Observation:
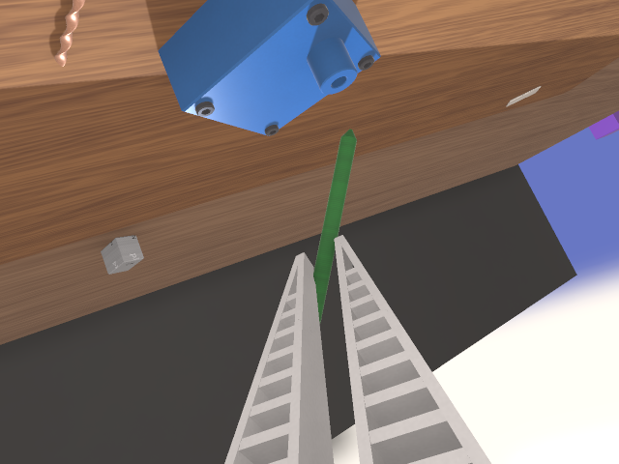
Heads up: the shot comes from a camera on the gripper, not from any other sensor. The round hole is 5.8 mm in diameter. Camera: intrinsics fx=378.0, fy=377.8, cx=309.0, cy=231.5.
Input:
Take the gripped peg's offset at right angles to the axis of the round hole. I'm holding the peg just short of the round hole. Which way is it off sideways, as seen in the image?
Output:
Left.
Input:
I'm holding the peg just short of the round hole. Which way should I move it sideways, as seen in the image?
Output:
Right.
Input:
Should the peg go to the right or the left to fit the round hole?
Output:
It should go to the right.
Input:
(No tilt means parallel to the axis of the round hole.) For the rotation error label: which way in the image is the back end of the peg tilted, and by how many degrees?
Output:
Left, 35°
